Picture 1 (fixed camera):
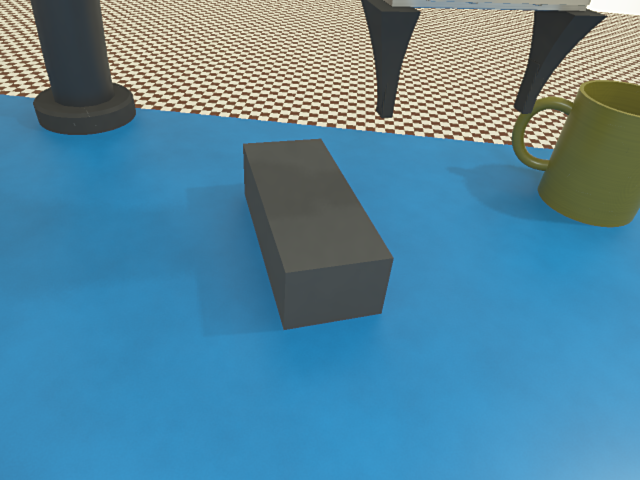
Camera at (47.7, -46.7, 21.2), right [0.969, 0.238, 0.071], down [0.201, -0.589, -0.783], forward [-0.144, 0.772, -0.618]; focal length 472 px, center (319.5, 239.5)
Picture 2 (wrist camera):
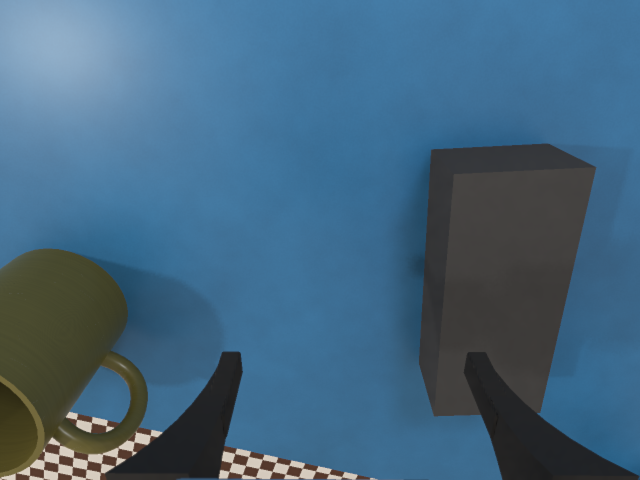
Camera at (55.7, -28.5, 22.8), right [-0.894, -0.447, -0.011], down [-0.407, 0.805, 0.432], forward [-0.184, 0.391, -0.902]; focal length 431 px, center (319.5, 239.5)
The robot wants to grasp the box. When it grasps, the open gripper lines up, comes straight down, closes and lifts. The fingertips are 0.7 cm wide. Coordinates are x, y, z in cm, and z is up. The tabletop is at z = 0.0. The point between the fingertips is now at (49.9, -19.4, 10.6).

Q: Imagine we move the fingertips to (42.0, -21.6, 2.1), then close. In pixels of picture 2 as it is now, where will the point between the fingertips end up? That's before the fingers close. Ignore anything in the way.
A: (487, 279)

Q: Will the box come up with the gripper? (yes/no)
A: yes

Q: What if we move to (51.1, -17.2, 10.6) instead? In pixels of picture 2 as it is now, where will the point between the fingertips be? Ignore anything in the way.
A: (296, 391)

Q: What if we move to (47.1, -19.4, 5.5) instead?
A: (397, 309)

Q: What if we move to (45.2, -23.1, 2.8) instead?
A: (458, 239)
